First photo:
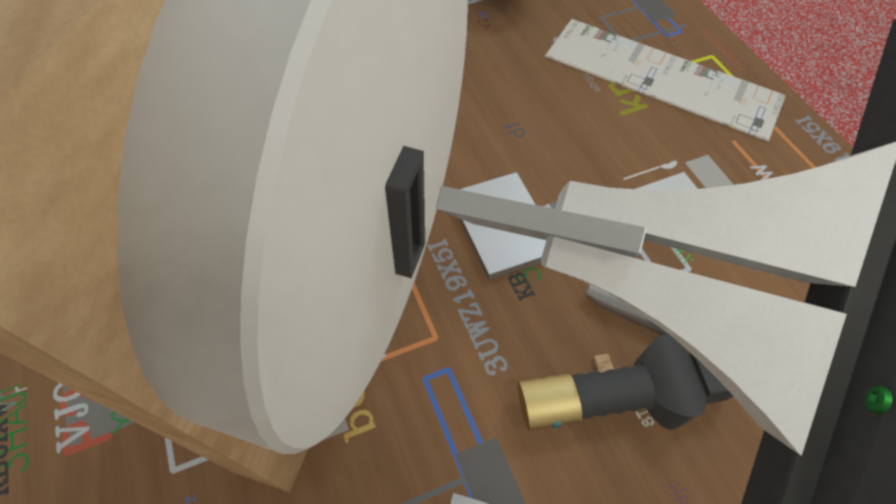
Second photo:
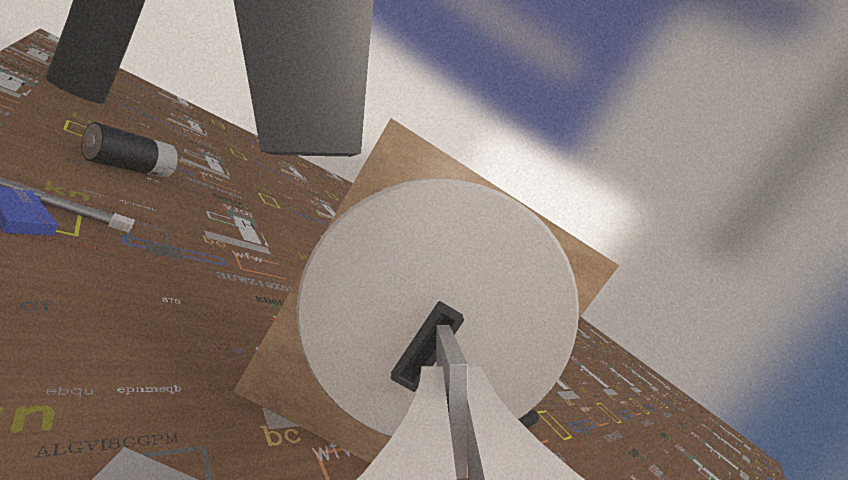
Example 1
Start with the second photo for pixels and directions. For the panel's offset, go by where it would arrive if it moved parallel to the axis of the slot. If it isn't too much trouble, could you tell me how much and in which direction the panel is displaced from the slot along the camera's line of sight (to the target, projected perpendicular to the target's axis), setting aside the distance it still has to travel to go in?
2.6 mm away from the camera

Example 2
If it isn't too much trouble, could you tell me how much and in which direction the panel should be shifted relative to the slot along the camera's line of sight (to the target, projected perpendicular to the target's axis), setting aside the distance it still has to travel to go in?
2.6 mm toward the camera

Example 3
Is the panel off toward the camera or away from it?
away

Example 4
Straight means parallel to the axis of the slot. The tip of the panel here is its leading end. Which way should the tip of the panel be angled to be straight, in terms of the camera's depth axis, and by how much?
Toward the camera, 10°

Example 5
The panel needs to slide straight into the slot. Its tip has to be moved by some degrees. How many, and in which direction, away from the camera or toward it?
10 degrees, toward the camera.

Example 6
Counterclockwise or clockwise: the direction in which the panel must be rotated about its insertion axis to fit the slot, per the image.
clockwise

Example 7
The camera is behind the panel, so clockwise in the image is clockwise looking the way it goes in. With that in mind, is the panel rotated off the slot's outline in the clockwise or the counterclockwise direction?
It's rotated off in the counterclockwise direction.

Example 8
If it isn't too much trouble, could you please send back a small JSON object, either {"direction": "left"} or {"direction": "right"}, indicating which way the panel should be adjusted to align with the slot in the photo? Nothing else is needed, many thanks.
{"direction": "left"}

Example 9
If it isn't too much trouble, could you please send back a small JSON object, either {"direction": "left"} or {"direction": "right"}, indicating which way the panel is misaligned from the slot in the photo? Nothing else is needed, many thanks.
{"direction": "right"}

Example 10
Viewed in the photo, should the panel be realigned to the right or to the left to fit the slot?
Left

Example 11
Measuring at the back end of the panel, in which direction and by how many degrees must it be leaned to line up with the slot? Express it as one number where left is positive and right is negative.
+3°

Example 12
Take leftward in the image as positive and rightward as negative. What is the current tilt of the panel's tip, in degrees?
3°

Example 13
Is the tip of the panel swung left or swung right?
It's swung left.
